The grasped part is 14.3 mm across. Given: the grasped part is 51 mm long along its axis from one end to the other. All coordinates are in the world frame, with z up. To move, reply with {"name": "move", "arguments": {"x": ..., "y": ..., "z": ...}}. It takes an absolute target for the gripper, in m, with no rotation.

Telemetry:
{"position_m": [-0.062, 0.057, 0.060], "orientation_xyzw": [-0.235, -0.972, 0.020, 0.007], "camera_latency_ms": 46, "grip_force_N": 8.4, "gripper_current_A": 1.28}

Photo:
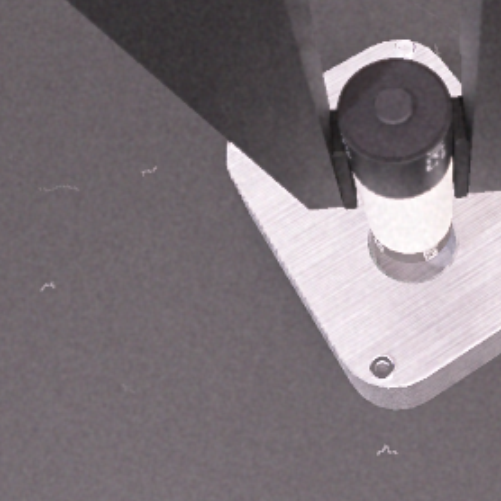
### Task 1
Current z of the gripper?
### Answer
0.060 m
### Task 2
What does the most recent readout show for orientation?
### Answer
[-0.235, -0.972, 0.020, 0.007]
